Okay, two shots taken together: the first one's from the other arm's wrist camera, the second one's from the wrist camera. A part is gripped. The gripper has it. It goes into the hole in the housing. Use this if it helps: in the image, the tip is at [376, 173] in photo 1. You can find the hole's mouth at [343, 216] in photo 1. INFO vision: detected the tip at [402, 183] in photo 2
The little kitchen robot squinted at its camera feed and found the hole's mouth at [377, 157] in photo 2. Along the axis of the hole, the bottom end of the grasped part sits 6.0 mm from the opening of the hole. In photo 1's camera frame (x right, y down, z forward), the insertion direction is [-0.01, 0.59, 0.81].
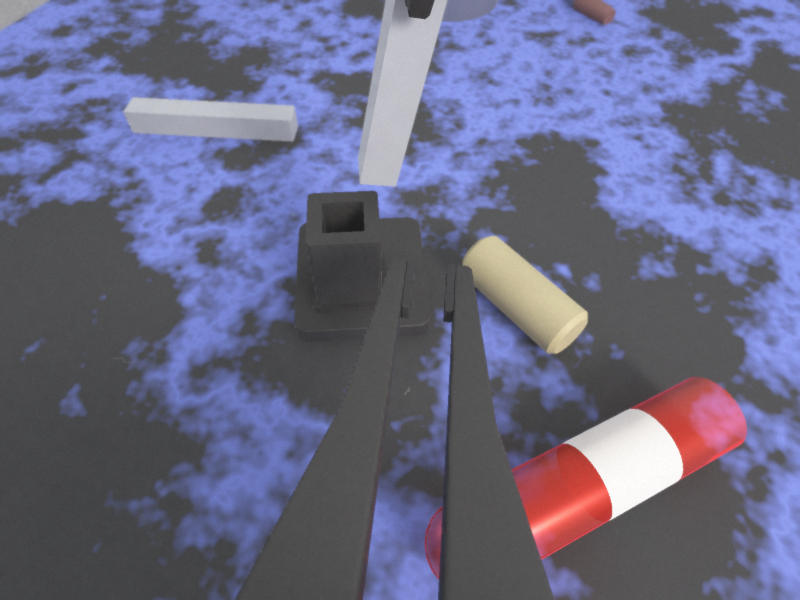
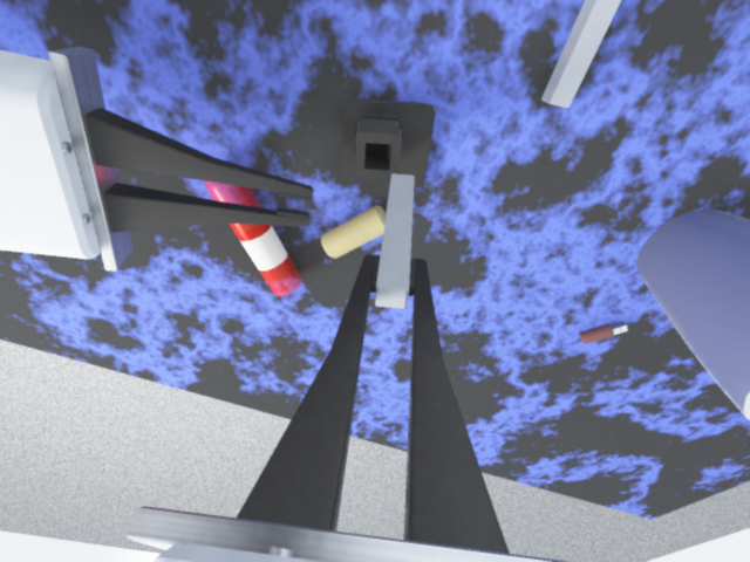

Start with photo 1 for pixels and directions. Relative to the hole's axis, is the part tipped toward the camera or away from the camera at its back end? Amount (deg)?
6° toward

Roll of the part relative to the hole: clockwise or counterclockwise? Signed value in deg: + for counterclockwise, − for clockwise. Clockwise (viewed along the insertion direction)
+2

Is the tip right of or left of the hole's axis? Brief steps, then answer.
Tip at [376, 173], hole at [343, 216]
Gap along the axis ≈ 6.0 mm
Pushed straight in, it lands at [376, 186]
Its miss has a component of 35.7 px right
Scale that way ≈ 2.84 px/mm
Offset = 35.7 / 2.84 = 12.6 mm
Answer: right

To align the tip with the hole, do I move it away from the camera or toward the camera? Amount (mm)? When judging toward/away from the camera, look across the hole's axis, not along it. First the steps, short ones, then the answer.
Photo 1: tip at [376, 173], hole at [343, 216]
Photo 2: tip at [402, 183], hole at [377, 157]
Let g be the gap along the axis, d the offset away from photo 1's camera, and s the offset to the right in photo 1
s ≈ 12.6 mm
In photo 1 it looks 14.0 mm out along the axis: 0.71 g + 0.71 d - 0.03 s = 14.0
In photo 2 it looks 13.2 mm across the axis (right is positive): 1.0 d - 0.09 s = 13.2
Solving: g = 5.9 mm, d = 14.3 mm
Answer: 14.3 mm toward

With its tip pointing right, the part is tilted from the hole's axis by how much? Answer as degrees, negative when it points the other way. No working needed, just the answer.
-10

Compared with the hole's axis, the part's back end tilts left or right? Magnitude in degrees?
10° right

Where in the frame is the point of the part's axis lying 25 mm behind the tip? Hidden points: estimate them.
[389, 117]

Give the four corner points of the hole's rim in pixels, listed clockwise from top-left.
[322, 203], [363, 201], [364, 231], [321, 233]

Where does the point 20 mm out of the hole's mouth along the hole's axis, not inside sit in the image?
[338, 171]

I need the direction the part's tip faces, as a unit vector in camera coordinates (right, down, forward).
[-0.20, 0.51, 0.84]

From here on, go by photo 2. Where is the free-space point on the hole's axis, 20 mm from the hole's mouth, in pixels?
[378, 169]

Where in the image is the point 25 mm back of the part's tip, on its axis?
[399, 209]

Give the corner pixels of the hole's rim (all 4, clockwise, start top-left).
[365, 142], [391, 144], [389, 170], [364, 169]

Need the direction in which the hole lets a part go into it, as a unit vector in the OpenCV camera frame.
[-0.01, -0.60, 0.80]

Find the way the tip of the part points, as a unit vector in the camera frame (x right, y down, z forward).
[0.10, -0.72, 0.68]

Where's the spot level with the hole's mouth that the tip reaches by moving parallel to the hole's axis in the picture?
[401, 180]

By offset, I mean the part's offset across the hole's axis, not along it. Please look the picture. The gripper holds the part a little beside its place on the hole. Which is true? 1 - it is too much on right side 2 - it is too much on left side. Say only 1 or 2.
1

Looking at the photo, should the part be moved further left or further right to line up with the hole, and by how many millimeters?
Further left, 11.8 mm
